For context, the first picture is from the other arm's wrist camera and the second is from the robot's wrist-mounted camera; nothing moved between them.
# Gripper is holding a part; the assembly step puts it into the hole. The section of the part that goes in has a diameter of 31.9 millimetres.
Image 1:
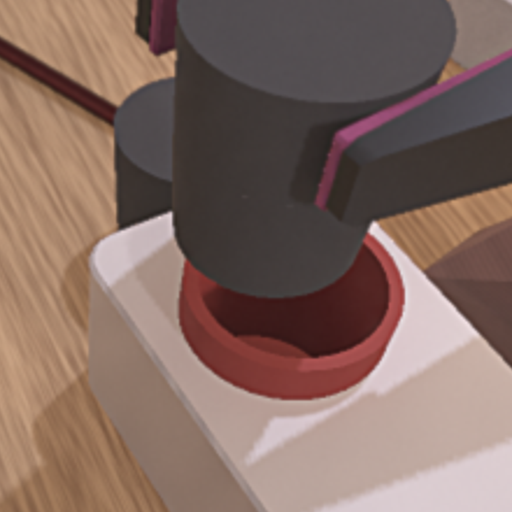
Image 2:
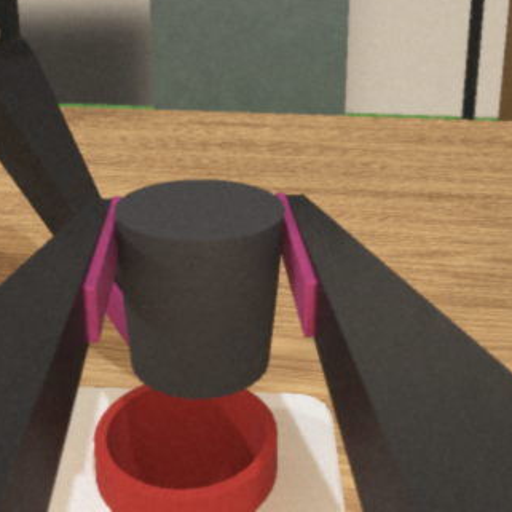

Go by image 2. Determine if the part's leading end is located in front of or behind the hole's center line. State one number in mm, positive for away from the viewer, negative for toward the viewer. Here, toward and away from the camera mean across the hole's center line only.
7

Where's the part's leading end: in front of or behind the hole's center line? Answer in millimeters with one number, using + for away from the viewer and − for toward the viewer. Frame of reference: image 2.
7

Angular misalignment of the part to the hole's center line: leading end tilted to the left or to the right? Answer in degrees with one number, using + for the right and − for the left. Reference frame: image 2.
-1
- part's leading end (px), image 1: (265, 226)
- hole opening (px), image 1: (293, 281)
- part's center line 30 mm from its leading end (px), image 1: (309, 40)
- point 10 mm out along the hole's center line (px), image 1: (307, 237)
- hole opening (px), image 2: (186, 430)
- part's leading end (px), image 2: (200, 355)
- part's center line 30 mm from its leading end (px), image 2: (199, 223)
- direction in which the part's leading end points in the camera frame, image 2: [-0.01, 0.97, 0.25]
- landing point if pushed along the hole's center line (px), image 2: (201, 409)
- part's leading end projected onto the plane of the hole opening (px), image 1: (251, 285)

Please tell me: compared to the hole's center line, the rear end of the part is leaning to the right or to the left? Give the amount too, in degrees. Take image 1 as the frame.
left, 1°

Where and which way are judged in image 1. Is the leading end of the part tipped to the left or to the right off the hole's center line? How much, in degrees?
right, 1°

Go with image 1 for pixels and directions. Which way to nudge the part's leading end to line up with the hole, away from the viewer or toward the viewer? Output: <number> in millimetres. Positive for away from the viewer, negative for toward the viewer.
3

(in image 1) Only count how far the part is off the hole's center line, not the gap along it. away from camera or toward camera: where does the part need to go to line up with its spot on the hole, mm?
away from camera, 3 mm
